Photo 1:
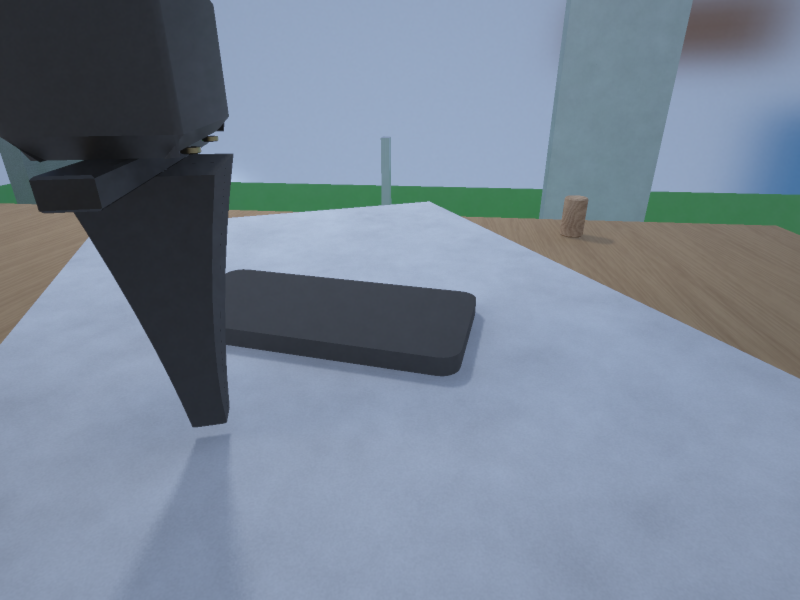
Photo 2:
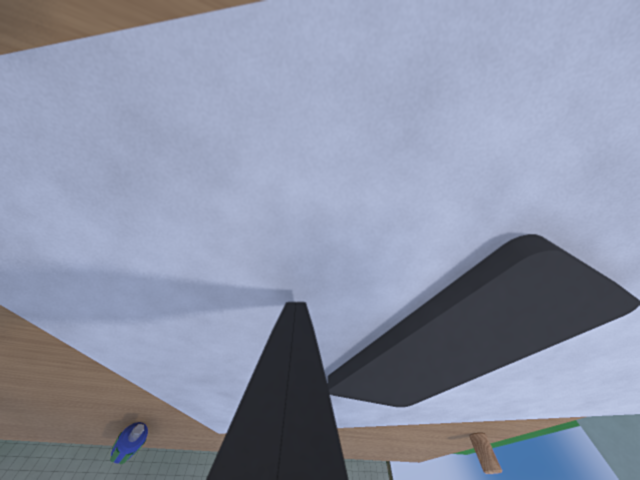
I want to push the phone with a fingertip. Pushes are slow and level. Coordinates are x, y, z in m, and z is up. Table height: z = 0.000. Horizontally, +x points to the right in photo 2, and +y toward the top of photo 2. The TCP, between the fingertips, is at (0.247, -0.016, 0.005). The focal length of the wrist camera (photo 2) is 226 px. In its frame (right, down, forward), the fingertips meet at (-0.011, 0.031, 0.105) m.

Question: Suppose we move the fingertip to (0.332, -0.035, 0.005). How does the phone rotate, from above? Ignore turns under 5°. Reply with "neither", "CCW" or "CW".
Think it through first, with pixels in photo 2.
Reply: The push goes from (296, 307) to (463, 327).
In photo 2, it goes mostly right.
The center of mass is at (442, 352).
The push's line passes above the center of mass.
Pushing right, above the center of mass, turns it clockwise.
Answer: CW
